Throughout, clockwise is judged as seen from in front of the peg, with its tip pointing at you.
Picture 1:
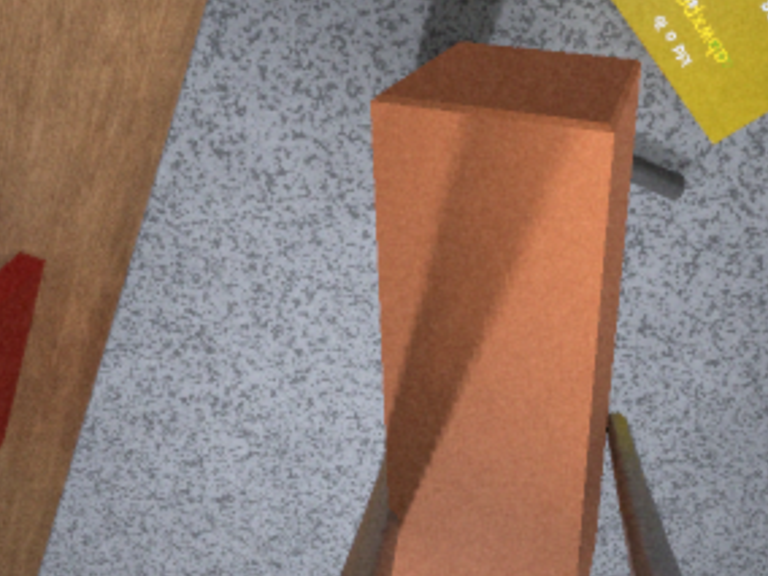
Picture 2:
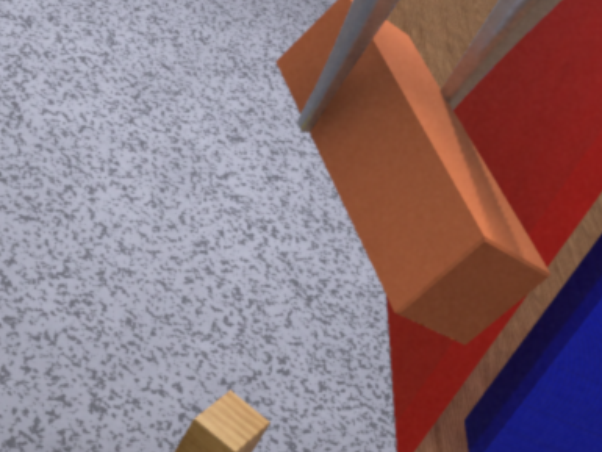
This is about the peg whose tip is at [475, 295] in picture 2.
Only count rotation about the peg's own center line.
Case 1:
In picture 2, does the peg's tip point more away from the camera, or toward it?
toward
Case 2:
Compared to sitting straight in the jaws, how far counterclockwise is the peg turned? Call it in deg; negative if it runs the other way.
-16.5
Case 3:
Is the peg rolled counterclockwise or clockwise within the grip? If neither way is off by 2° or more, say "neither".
clockwise
